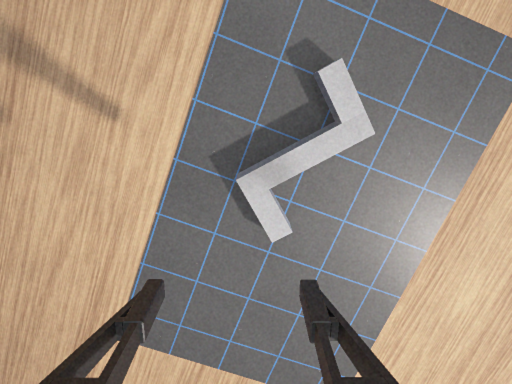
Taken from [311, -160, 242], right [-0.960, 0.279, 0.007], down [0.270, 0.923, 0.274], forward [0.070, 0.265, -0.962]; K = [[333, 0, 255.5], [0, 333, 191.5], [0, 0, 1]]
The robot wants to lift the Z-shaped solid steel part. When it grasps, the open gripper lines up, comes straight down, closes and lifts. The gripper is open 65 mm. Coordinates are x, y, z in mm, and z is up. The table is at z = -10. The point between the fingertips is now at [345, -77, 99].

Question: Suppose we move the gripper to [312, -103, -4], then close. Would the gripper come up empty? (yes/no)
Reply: no

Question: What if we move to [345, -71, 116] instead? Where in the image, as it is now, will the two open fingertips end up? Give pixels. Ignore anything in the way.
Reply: [160, 321] and [308, 321]

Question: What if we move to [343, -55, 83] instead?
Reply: [191, 305] and [310, 305]

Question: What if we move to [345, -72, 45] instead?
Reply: [189, 248] and [290, 248]
